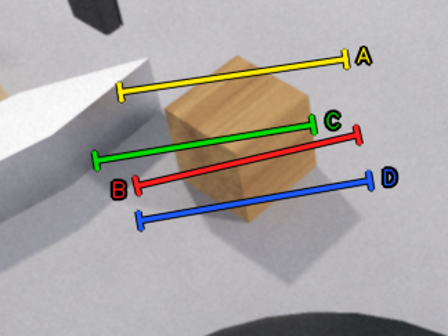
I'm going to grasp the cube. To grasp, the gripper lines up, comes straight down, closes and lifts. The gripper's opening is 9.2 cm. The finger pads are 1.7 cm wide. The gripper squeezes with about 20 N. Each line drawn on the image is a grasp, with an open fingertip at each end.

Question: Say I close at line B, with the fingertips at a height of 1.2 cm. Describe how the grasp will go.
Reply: It's held firmly, and lifts cleanly.
